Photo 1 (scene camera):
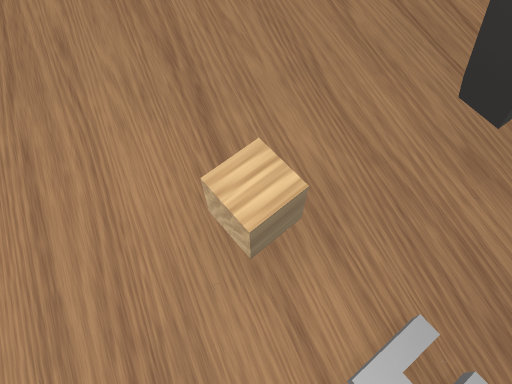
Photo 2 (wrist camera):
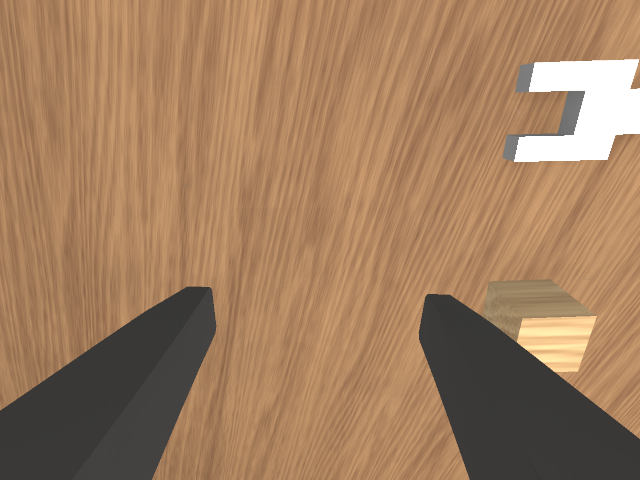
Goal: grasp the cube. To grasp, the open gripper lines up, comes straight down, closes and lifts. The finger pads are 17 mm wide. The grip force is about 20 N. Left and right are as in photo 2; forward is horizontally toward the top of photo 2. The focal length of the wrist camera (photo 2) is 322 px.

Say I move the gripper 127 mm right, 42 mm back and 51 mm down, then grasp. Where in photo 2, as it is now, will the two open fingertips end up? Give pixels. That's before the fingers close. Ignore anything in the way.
(504, 320) and (634, 324)

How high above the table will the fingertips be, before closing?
14 mm

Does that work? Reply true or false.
false

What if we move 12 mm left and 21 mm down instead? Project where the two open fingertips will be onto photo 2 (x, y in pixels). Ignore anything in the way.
(201, 274) and (375, 280)

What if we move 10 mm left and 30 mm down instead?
(212, 264) and (375, 269)
